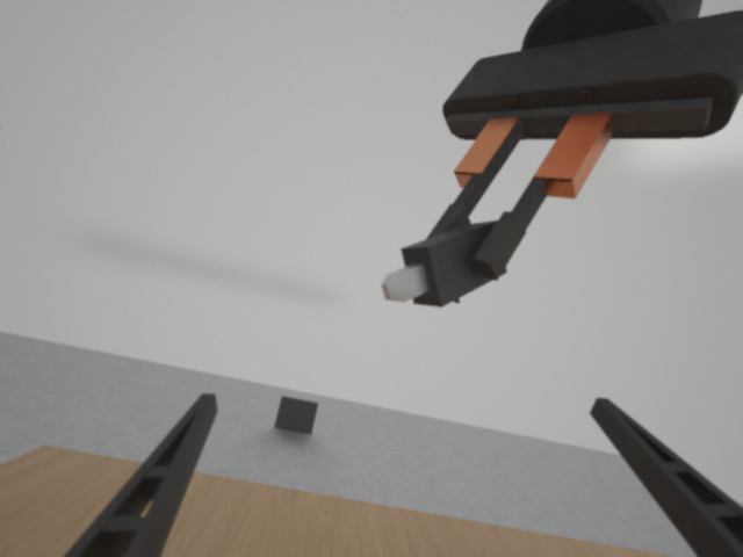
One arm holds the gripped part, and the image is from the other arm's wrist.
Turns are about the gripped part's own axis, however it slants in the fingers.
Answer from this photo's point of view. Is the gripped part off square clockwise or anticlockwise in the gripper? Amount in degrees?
Anticlockwise, 16°
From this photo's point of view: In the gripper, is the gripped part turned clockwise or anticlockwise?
Anticlockwise
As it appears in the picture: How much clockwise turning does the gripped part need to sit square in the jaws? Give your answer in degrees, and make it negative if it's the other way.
16
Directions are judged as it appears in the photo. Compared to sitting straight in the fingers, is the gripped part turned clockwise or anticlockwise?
Anticlockwise
